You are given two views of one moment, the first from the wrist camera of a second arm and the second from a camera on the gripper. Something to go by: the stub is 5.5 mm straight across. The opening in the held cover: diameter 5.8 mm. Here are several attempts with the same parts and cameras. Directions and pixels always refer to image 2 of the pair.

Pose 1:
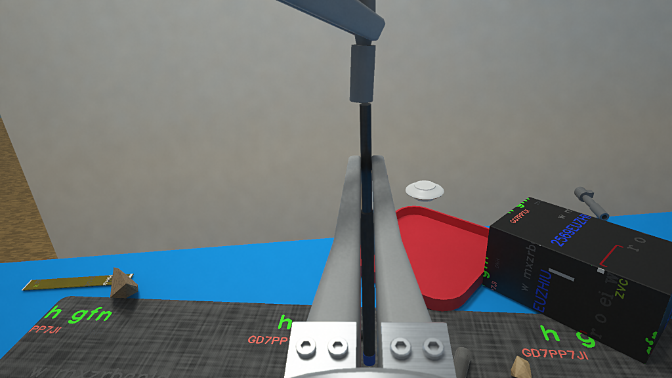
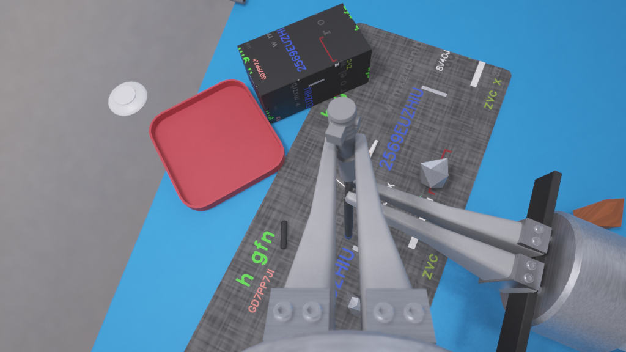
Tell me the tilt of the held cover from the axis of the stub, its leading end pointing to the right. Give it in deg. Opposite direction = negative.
+3
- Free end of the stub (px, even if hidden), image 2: [348, 171]

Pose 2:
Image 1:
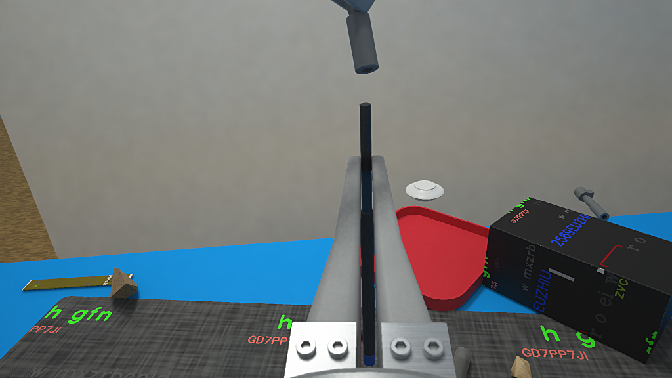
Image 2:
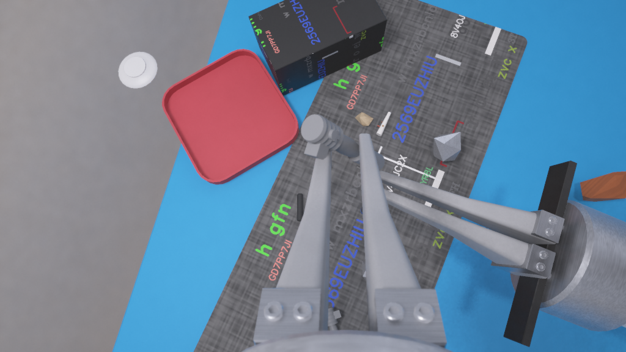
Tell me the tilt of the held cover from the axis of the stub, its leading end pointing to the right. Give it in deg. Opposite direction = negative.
+30
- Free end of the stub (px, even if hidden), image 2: [374, 171]

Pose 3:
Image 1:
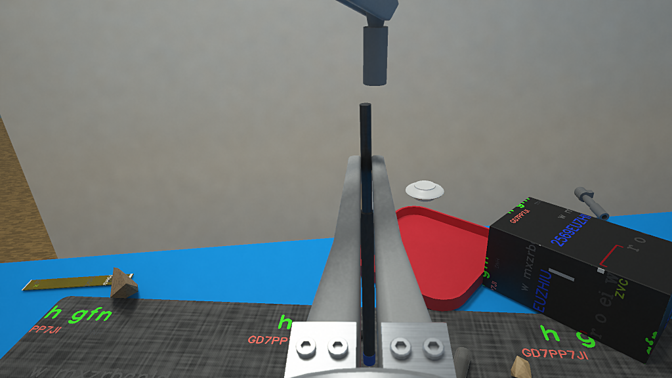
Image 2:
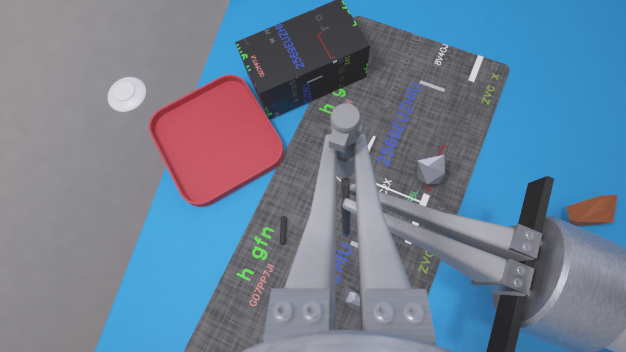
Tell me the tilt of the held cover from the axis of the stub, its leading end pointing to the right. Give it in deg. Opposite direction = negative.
0
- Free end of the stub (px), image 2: [345, 181]

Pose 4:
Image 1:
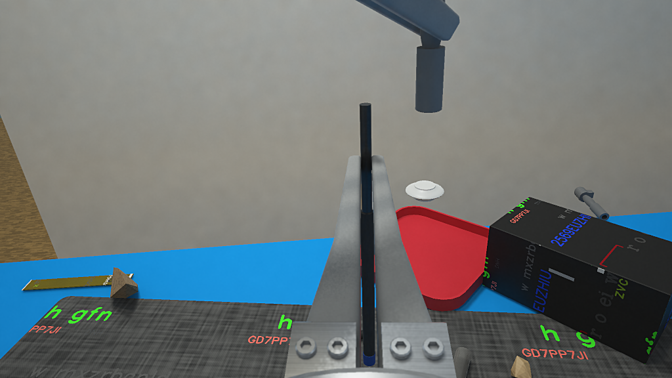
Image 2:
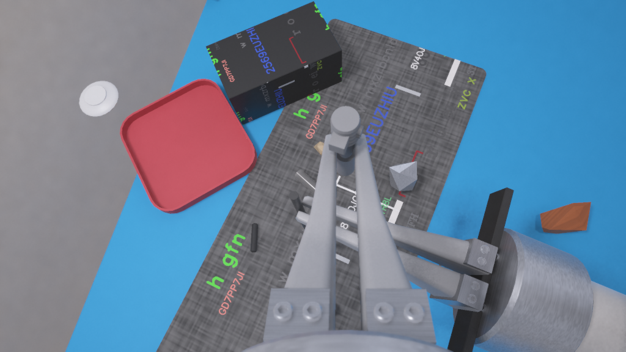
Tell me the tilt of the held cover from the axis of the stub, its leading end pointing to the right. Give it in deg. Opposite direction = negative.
0
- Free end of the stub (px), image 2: [293, 195]

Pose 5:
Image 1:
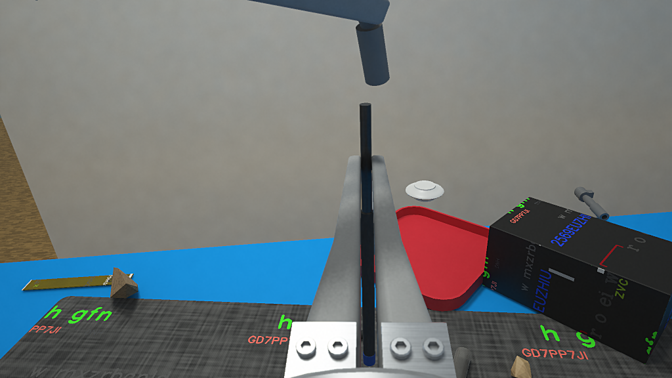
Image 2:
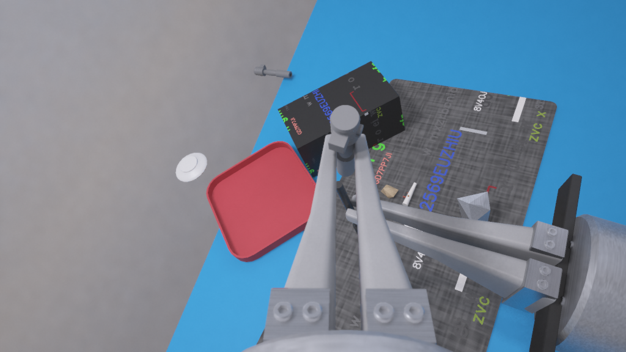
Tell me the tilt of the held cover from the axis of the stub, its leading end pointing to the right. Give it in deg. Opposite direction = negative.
-7
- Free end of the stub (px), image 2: [338, 184]
